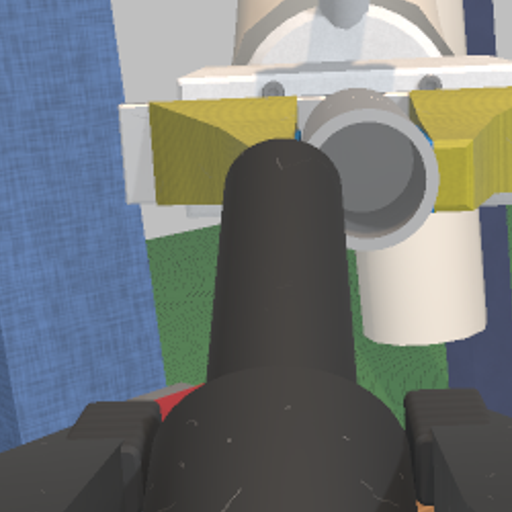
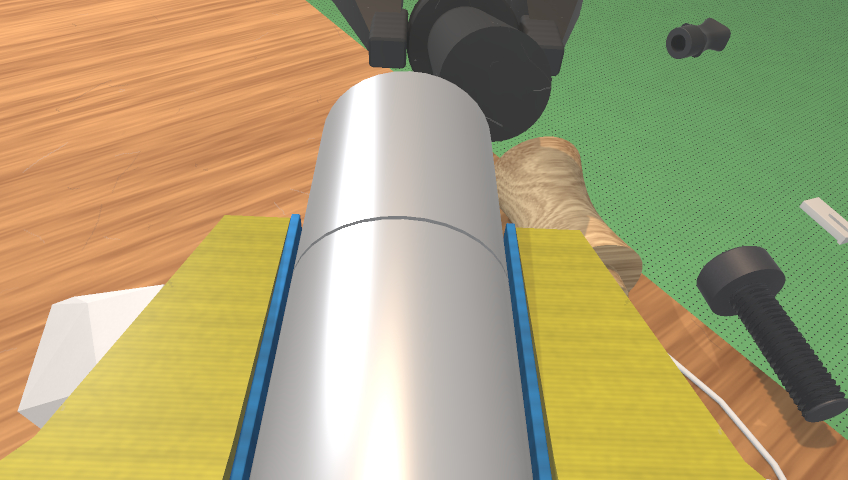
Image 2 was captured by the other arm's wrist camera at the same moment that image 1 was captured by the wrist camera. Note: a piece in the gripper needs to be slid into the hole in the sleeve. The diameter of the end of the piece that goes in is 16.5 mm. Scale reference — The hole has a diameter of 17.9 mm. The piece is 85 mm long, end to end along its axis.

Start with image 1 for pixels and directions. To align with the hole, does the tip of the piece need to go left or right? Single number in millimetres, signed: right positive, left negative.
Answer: 12.5
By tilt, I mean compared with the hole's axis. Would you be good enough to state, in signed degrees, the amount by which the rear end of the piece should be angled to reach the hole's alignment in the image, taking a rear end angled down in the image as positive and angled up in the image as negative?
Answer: -21.0°
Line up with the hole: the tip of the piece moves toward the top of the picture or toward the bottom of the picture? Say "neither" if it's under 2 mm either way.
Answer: neither
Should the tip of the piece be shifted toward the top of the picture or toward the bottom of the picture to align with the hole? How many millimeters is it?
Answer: 0.6 mm down
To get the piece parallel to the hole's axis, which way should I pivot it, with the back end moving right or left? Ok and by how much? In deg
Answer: 1.3° left
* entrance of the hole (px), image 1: (367, 181)
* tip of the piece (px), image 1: (283, 191)
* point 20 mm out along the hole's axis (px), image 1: (374, 202)
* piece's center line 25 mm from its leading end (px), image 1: (282, 293)
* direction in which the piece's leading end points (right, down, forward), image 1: [-0.02, -0.59, 0.80]
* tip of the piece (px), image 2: (494, 86)
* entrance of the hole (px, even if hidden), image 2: (406, 147)
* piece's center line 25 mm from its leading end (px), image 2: (477, 63)
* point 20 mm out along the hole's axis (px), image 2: (409, 69)
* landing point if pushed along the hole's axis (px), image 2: (503, 144)
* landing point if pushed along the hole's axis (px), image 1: (286, 177)
